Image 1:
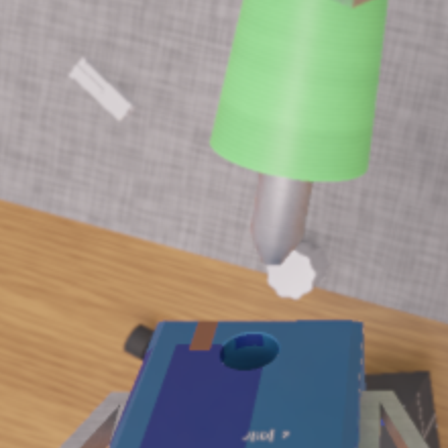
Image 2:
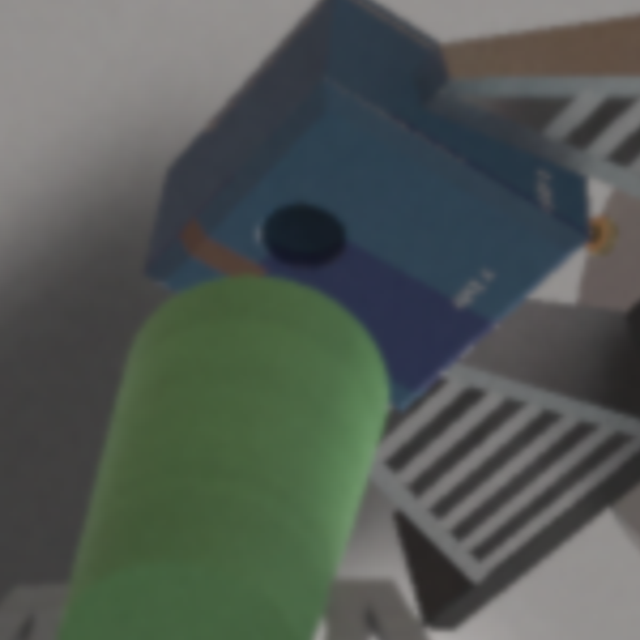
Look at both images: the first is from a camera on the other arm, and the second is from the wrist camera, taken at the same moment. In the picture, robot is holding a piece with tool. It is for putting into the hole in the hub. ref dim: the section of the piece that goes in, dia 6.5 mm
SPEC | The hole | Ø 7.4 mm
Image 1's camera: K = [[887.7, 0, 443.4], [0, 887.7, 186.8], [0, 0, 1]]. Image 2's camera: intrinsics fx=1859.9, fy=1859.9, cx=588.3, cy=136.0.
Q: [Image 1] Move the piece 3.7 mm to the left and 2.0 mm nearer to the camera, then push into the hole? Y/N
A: No. Swing the piece's back end 13.2 deg to the left and 8.3 deg nearer to the camera, pivoting on its tip. Then make that move, and slide it straight in.
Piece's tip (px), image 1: (271, 261)
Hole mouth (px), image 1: (249, 350)
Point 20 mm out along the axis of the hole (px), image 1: (235, 215)
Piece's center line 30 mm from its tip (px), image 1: (313, 22)
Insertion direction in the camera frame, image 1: [-0.03, 0.88, 0.48]
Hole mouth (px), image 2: (302, 237)
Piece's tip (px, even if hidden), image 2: (283, 297)
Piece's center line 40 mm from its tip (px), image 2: (192, 619)
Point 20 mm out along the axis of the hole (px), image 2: (278, 411)
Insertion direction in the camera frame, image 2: [-0.03, -0.63, 0.78]
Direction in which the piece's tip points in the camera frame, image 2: [-0.02, -0.40, 0.92]
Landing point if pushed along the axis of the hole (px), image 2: (297, 200)
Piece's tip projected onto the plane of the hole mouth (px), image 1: (277, 337)
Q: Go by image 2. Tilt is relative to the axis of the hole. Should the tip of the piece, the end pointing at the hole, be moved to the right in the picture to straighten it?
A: No
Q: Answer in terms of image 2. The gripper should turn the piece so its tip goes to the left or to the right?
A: So the tip goes to the left.
